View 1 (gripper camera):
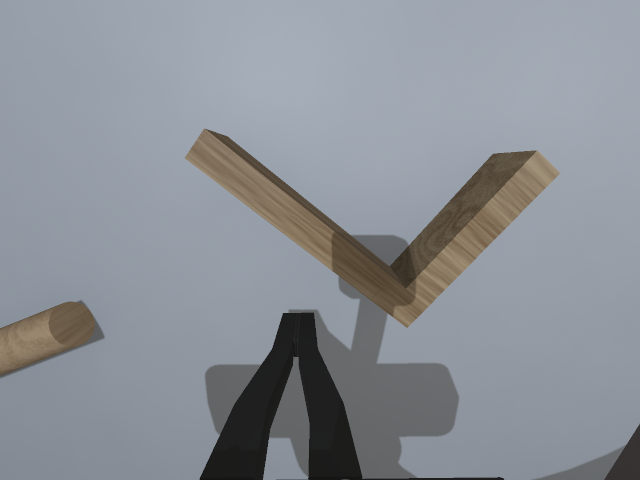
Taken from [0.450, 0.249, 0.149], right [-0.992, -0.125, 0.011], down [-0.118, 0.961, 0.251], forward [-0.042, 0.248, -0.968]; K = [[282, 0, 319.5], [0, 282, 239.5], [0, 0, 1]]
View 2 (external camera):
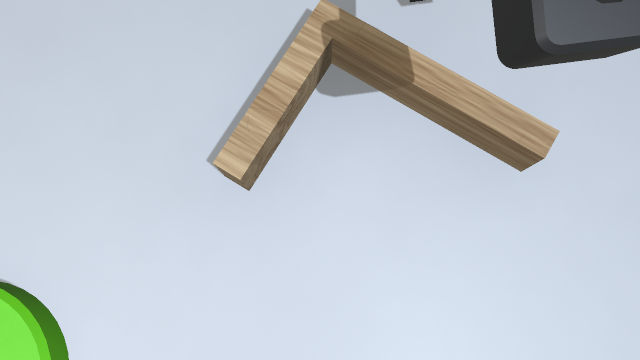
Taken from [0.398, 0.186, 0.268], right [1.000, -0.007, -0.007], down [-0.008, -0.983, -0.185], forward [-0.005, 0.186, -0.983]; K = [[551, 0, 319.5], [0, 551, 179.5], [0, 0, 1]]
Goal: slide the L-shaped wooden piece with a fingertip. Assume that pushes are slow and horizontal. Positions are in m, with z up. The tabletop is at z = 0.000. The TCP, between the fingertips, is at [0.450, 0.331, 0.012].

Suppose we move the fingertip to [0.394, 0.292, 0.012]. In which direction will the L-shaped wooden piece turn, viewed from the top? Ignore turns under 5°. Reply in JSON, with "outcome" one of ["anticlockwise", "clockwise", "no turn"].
{"outcome": "anticlockwise"}
